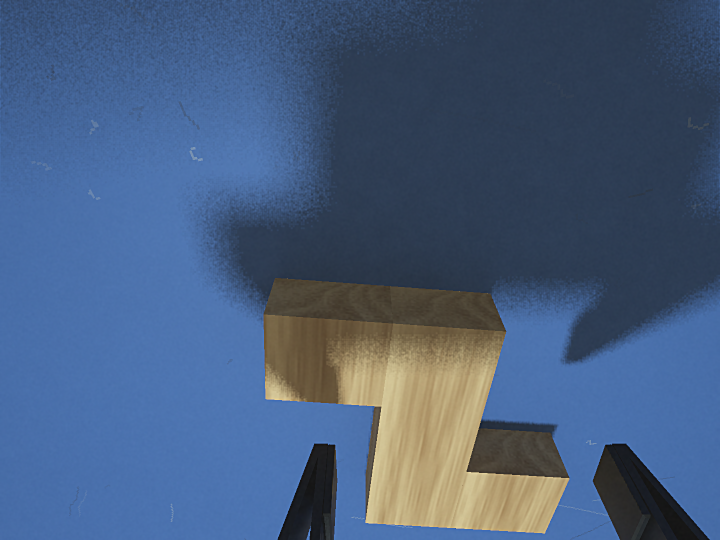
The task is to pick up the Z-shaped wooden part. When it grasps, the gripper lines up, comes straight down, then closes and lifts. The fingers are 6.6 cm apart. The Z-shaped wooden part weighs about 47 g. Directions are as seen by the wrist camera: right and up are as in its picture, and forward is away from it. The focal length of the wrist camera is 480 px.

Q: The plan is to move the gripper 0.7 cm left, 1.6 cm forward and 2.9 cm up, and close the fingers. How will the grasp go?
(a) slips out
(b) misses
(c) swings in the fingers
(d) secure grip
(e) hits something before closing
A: e

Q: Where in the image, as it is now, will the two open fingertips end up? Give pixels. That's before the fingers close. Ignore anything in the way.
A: (313, 340) and (544, 339)

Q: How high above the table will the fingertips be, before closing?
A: 0.8 cm

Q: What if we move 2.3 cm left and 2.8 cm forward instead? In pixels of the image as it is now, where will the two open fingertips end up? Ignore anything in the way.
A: (266, 426) and (478, 426)

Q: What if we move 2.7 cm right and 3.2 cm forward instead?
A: (426, 421) and (633, 421)

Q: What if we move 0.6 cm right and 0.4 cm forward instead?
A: (361, 455) and (614, 455)

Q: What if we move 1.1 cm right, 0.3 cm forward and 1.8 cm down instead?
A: (379, 524) and (634, 525)
